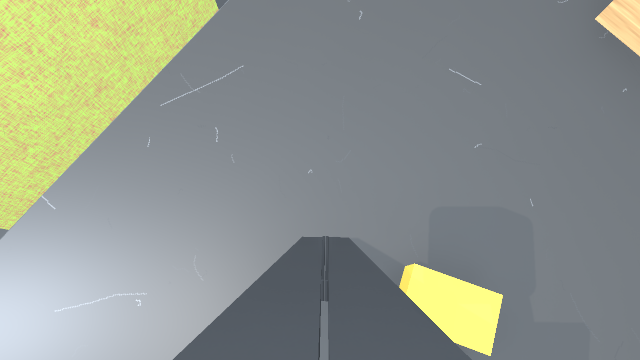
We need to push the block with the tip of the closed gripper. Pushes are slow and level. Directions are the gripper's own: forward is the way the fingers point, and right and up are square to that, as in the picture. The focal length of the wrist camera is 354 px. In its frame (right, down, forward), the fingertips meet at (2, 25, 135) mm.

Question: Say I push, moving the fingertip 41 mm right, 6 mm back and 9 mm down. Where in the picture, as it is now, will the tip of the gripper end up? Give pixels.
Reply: (435, 275)

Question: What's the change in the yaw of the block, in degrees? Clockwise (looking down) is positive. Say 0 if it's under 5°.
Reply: 24
